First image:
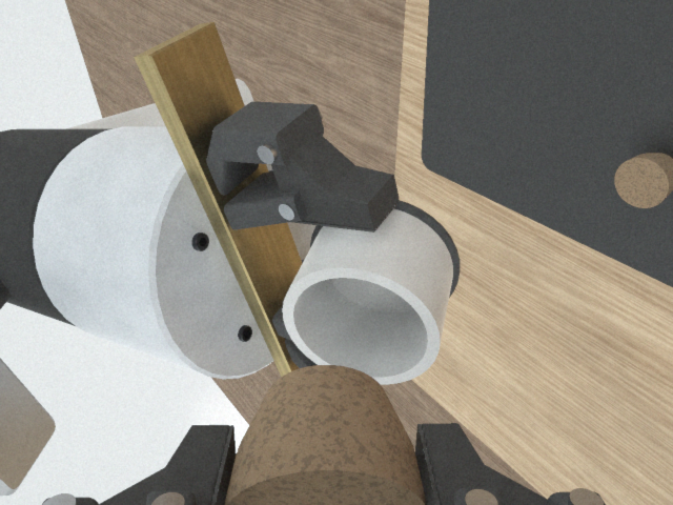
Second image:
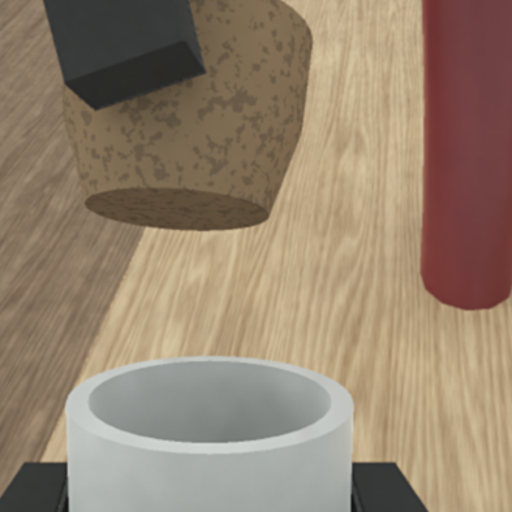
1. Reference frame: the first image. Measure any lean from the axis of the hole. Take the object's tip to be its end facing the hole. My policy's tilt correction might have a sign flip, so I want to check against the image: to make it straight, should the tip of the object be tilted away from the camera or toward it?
The tip should be tilted toward the camera.
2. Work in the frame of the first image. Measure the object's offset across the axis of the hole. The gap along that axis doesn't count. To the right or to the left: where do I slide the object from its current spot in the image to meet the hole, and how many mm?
To the right, 1.2 mm
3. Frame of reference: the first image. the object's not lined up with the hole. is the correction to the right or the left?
to the right
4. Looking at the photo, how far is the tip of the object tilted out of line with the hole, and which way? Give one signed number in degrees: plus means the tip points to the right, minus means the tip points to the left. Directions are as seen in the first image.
-16°
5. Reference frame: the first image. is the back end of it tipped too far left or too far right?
right
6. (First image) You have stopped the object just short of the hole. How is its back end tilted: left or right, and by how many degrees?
Right, 16°
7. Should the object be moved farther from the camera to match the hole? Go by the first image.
Yes
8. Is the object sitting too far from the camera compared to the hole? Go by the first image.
No
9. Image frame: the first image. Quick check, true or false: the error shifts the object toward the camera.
True
